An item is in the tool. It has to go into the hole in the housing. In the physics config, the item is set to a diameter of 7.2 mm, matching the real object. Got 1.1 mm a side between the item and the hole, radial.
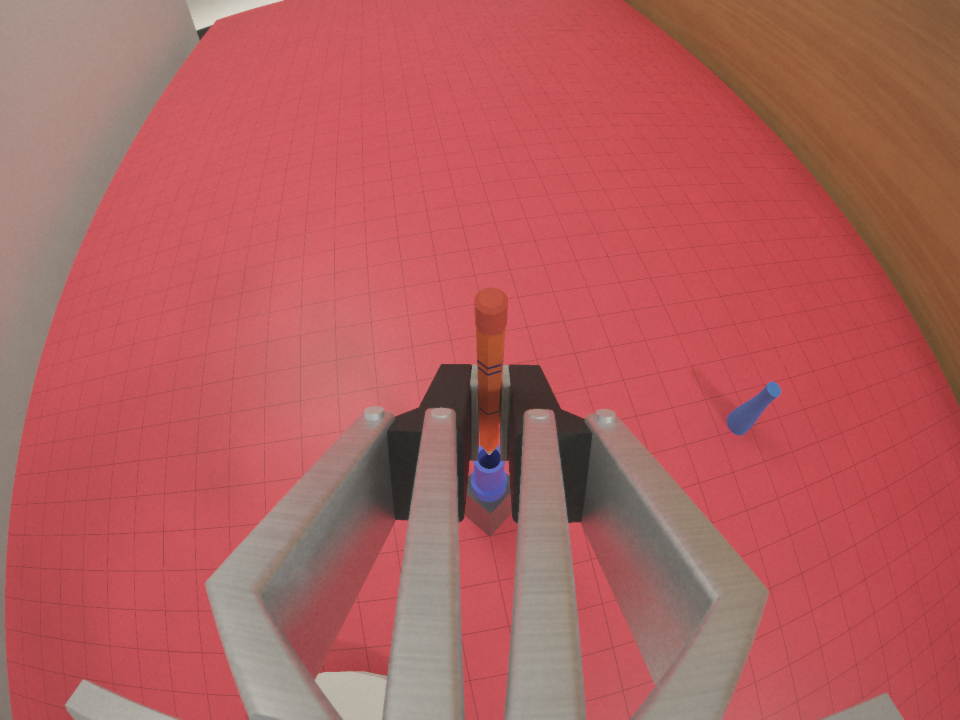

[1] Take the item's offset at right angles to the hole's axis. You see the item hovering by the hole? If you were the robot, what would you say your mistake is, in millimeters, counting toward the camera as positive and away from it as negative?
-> +1.6 mm
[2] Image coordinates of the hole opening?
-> [489, 457]
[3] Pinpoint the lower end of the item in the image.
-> [489, 454]
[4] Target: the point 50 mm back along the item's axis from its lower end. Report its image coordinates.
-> [490, 399]
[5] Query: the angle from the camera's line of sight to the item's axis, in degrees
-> 19°
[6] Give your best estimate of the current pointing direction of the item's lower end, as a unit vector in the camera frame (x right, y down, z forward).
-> [0.01, 0.50, 0.86]
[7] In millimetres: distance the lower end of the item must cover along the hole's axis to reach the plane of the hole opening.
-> 9.1 mm
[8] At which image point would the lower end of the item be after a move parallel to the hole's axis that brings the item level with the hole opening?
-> [489, 461]
